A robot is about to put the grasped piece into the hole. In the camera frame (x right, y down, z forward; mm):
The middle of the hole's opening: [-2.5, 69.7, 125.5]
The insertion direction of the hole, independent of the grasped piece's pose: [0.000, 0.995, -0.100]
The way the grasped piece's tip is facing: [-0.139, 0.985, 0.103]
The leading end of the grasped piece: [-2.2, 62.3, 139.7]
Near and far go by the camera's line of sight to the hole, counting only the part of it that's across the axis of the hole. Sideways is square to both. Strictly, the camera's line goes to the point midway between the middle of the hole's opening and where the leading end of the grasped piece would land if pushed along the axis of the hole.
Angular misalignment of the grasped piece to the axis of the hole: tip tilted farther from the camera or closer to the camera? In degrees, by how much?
12 deg farther
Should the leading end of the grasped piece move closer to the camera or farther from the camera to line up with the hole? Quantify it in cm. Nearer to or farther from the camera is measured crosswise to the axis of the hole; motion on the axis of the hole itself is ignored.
1.33 cm closer
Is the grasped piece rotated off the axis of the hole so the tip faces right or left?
Left
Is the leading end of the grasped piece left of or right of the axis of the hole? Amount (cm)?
0.05 cm right
